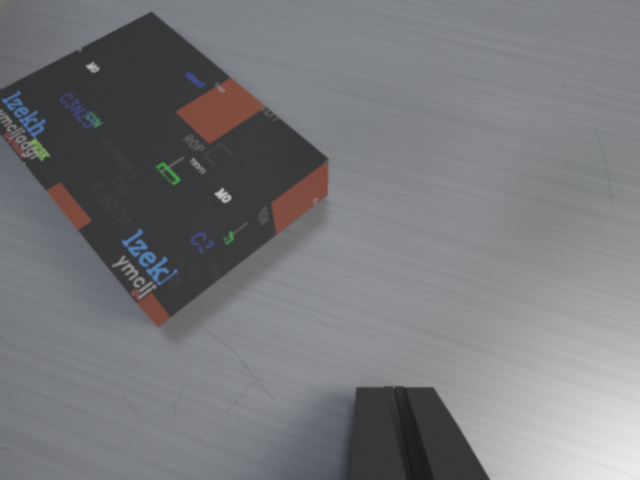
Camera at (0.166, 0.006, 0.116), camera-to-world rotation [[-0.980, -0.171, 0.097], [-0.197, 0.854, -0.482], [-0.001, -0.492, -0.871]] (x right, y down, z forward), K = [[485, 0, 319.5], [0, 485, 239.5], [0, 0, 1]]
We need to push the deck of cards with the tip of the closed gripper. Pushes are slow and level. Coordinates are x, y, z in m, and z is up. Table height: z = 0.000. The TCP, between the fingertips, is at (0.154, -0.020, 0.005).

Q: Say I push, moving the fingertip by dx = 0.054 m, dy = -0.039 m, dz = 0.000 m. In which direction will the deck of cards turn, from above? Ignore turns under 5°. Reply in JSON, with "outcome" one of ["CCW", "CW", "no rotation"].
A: {"outcome": "no rotation"}

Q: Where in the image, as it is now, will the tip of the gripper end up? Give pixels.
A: (213, 212)
